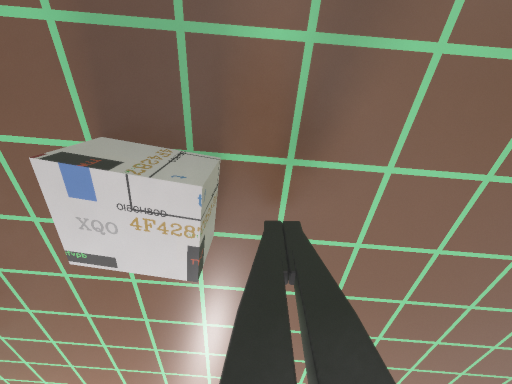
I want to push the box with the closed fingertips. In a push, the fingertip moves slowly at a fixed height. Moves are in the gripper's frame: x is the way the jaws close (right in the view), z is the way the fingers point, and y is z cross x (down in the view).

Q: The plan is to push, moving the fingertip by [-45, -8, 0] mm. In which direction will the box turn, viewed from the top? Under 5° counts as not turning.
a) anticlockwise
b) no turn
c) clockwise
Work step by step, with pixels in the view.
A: The push goes from [281, 226] to [194, 212].
In the view, it goes mostly left.
The center of mass is at [148, 208]. Projected to the push's height, it's at [151, 205].
The push's line passes through the center of mass.
Pushing left, through the center of mass, slides it with almost no turn.
Answer: b

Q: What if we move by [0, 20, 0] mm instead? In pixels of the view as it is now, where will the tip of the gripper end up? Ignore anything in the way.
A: [280, 253]

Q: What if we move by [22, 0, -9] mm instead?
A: [329, 237]

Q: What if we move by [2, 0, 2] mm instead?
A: [285, 224]
